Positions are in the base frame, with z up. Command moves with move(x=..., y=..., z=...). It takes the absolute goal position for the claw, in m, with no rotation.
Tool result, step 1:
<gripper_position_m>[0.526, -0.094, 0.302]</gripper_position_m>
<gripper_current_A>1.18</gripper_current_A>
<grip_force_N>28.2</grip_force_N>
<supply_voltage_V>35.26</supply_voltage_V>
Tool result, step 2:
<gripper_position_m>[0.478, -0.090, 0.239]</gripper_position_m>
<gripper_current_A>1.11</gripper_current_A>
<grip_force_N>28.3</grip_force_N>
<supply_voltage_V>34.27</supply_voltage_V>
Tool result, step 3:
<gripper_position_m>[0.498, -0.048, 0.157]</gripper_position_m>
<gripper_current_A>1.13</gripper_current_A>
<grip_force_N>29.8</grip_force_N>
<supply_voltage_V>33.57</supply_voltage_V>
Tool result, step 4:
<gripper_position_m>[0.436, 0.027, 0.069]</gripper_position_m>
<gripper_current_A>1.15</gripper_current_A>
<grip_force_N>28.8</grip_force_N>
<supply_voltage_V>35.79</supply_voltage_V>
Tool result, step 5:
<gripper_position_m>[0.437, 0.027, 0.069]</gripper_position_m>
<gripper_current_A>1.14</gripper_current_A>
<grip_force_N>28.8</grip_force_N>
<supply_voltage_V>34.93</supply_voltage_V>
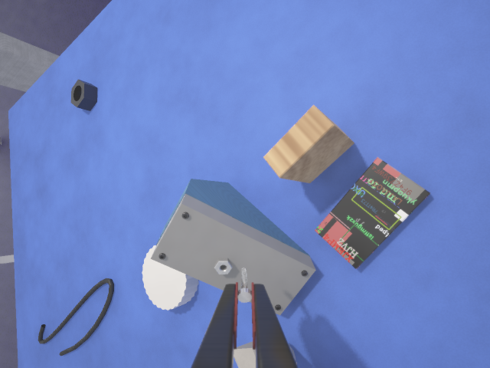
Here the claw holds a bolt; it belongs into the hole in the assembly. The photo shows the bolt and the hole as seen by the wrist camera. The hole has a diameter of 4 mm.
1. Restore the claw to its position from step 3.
move(x=0.498, y=-0.048, z=0.157)
